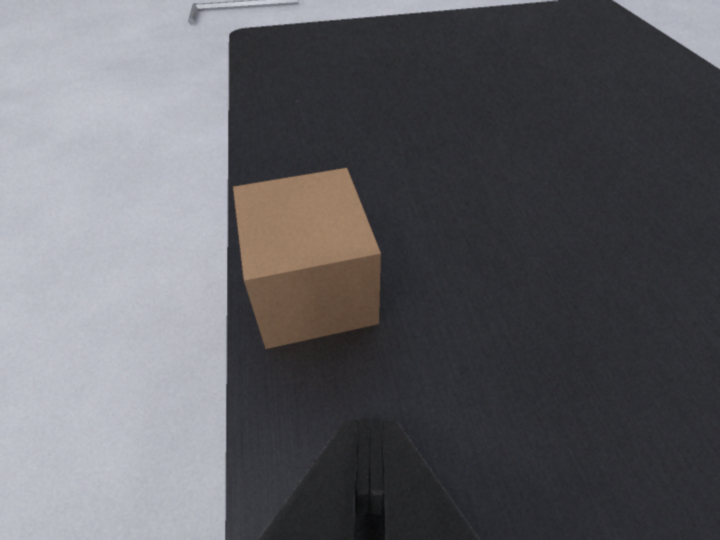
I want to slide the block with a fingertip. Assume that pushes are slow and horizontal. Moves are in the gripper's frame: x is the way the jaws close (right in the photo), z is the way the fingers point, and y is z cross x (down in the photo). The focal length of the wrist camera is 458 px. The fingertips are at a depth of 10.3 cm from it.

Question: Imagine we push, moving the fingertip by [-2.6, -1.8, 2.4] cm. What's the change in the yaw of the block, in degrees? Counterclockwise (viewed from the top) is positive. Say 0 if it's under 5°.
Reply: -13

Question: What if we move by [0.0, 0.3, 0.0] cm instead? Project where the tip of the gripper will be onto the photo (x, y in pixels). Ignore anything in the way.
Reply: [370, 439]

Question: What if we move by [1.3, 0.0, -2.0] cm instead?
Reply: [444, 487]
